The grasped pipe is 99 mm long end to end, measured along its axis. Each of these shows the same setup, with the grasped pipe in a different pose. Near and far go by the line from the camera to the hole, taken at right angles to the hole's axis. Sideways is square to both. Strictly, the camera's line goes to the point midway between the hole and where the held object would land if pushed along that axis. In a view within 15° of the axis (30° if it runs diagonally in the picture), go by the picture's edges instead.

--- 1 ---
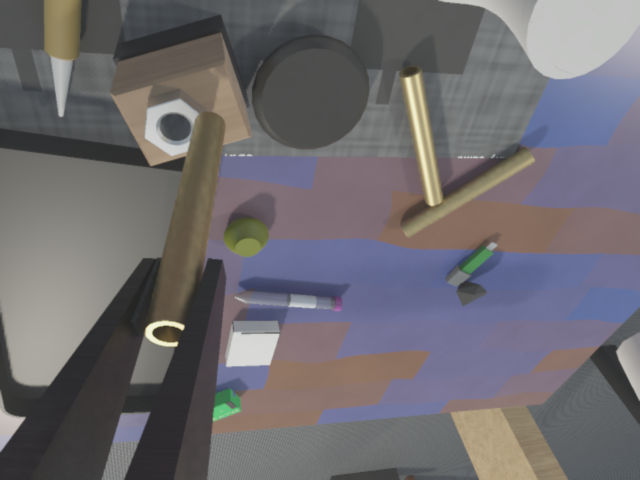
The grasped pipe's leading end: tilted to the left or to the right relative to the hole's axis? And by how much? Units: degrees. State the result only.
right, 8.2 degrees

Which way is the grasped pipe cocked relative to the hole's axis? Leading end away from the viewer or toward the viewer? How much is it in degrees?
toward, 5.1 degrees

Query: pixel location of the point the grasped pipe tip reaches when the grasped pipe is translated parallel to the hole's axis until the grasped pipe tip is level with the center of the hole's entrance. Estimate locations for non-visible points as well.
(209, 119)

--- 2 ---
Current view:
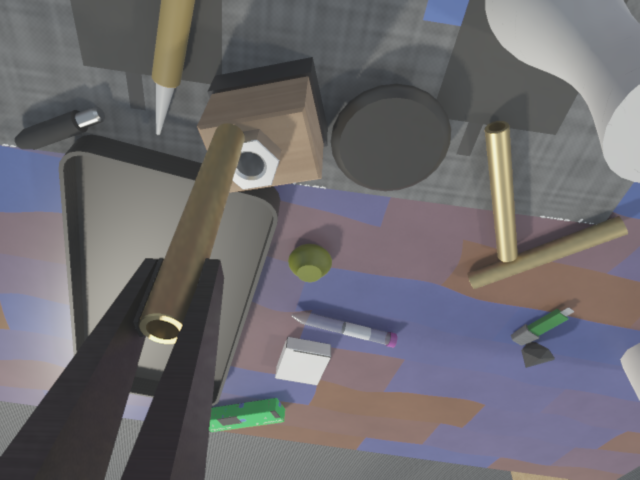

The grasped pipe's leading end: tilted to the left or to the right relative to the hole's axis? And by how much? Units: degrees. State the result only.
0.0 degrees

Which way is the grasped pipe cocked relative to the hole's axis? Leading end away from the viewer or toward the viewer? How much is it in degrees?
0.0 degrees

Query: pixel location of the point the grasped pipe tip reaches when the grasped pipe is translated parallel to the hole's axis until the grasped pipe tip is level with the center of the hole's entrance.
(230, 135)
